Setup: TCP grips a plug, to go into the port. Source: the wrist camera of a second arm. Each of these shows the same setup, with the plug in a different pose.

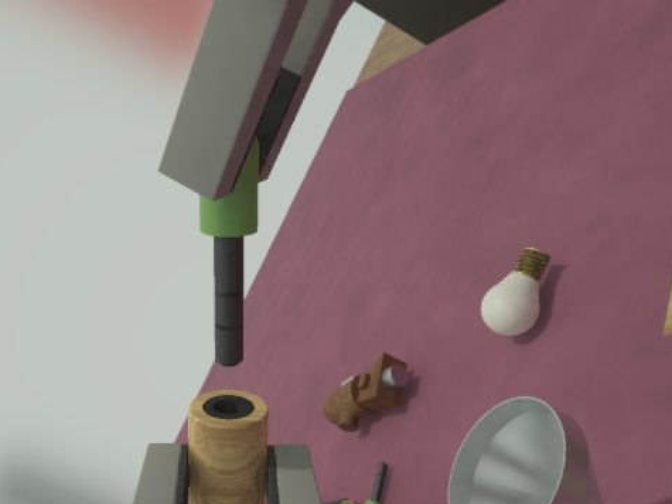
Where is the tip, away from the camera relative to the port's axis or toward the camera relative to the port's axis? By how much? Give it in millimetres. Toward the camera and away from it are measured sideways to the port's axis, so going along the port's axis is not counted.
away, 3.4 mm

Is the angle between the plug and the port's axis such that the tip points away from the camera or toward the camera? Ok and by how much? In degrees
0°

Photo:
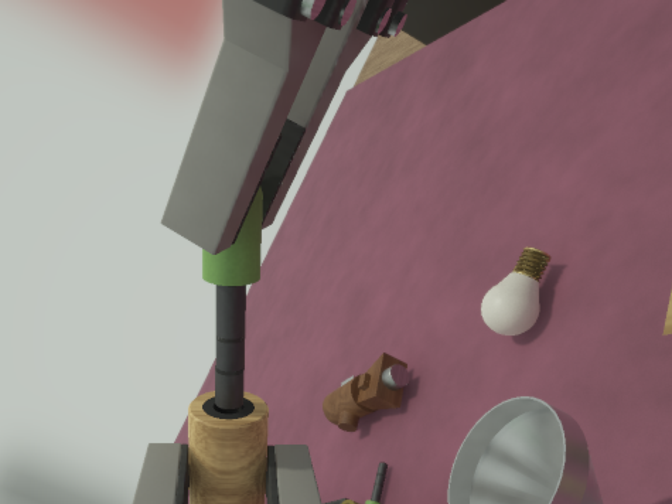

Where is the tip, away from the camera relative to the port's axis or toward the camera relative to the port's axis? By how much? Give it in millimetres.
toward, 0.1 mm

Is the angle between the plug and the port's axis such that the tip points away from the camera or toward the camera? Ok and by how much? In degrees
0°

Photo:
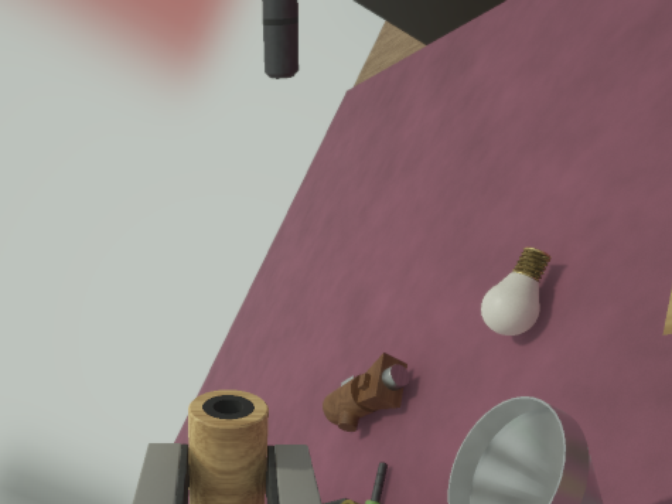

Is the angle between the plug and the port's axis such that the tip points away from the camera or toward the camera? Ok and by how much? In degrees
away, 8°

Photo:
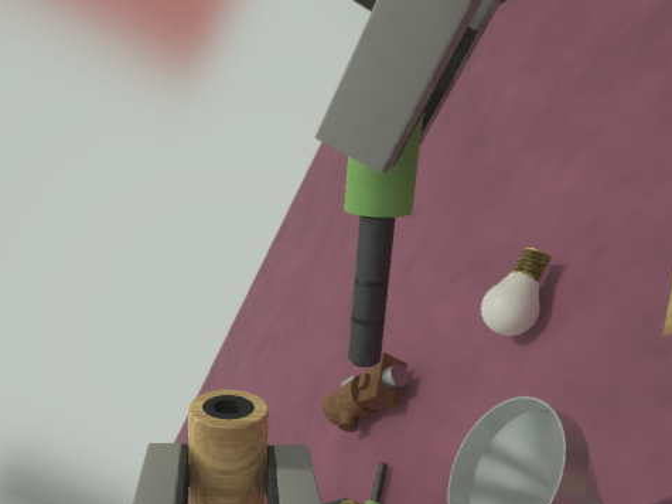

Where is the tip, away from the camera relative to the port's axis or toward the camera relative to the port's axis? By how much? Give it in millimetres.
toward, 10.1 mm

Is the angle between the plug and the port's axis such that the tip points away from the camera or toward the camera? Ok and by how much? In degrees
0°

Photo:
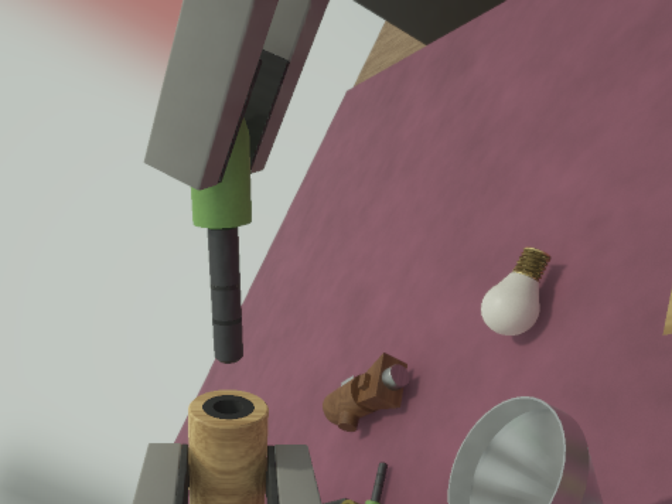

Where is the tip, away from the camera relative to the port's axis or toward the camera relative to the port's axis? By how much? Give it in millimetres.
toward, 0.1 mm

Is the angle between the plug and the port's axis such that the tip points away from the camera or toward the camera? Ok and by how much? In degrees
toward, 1°
